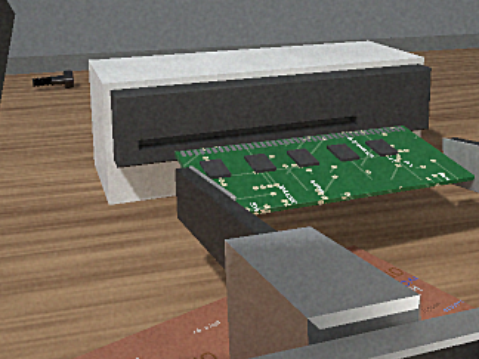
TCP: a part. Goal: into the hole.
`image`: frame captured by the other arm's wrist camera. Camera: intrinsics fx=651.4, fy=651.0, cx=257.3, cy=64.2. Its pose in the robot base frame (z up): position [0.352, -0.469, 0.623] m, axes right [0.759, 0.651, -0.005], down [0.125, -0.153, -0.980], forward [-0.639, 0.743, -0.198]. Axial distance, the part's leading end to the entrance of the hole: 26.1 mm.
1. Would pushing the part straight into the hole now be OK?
No. Swing the part's rear end 7.8° up in the image, pivoting on its leading end. Move the part 5.4 mm left and 4.4 mm down in the image. Then push it straight in.
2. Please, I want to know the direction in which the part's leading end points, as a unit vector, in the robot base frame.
[-0.88, 0.46, 0.14]
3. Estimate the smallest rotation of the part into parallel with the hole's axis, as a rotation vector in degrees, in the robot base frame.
[-4, -7, -2]
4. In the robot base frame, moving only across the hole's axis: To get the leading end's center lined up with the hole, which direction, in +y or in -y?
-y
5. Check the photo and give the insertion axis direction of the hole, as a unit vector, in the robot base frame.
[-0.87, 0.49, 0.00]
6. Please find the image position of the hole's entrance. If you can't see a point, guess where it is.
[254, 132]
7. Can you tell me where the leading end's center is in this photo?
[296, 139]
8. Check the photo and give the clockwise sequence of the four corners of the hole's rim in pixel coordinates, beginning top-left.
[138, 140], [357, 115], [357, 124], [138, 150]
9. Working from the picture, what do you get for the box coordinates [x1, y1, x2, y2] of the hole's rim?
[138, 115, 357, 150]
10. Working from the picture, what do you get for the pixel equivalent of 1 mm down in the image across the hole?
2.6
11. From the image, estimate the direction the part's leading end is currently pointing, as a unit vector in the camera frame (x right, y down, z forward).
[-0.37, -0.31, 0.88]
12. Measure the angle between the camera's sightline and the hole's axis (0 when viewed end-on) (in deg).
26.1°
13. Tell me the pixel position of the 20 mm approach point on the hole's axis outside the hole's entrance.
[274, 148]
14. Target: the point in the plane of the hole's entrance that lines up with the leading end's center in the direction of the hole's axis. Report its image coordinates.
[268, 118]
